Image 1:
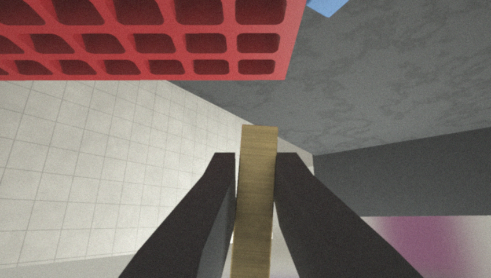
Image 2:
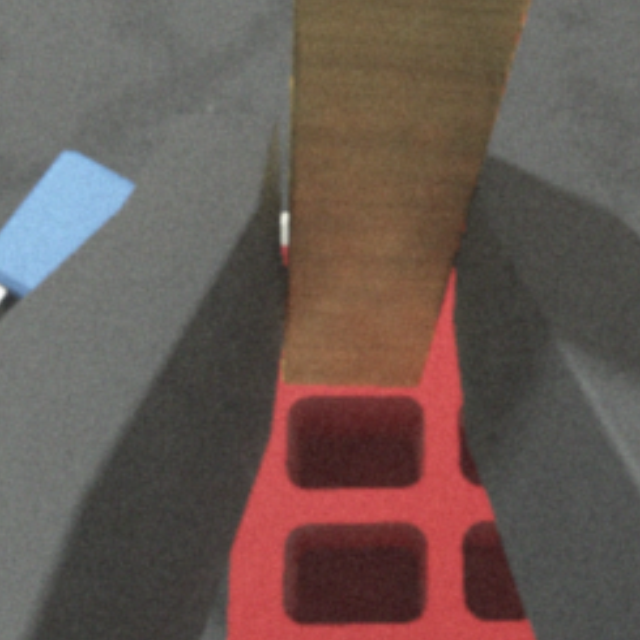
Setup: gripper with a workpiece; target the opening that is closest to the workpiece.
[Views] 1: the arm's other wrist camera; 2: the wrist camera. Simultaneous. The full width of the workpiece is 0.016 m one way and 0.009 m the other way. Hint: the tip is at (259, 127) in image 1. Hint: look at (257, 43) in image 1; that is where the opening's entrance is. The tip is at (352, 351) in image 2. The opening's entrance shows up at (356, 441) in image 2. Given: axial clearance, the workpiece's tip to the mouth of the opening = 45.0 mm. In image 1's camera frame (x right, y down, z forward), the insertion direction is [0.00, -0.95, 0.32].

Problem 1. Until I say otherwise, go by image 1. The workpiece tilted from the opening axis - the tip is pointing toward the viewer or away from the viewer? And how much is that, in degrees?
Toward, 10°

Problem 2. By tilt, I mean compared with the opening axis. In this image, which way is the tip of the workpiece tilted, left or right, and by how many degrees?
Right, 5 degrees

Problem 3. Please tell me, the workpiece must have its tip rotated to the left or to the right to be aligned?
To the left.
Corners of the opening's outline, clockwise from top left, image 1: (235, 33), (281, 32), (277, 53), (237, 53)
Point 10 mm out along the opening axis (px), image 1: (258, 60)
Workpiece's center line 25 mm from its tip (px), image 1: (255, 183)
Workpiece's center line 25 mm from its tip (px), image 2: (369, 238)
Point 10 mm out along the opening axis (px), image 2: (355, 427)
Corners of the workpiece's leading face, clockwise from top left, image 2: (284, 315), (418, 320), (420, 388), (281, 385)
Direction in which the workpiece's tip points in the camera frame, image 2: [-0.13, 0.51, 0.85]
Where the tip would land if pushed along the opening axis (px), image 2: (356, 432)
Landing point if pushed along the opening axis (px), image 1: (257, 45)
